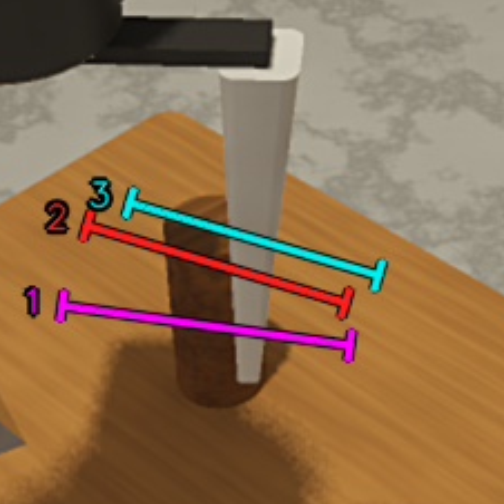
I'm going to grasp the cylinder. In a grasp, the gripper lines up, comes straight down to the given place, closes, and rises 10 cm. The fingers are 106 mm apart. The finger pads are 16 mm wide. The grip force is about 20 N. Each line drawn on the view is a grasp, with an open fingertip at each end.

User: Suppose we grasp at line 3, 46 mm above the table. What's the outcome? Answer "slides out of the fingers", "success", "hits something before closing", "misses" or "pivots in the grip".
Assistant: misses
